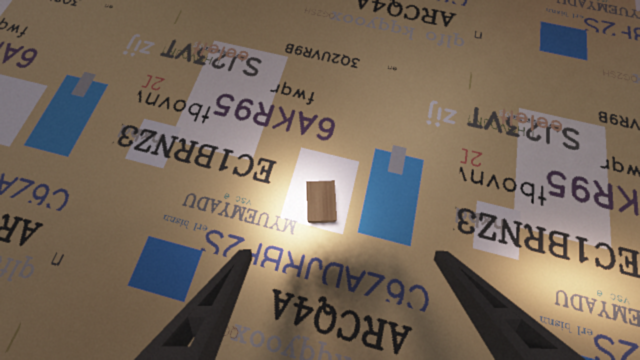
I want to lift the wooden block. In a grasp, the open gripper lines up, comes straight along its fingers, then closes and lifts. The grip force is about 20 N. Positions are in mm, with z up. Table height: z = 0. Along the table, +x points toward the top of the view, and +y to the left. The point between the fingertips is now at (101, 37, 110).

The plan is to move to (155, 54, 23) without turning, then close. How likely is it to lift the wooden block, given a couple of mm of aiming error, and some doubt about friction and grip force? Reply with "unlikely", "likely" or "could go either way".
could go either way
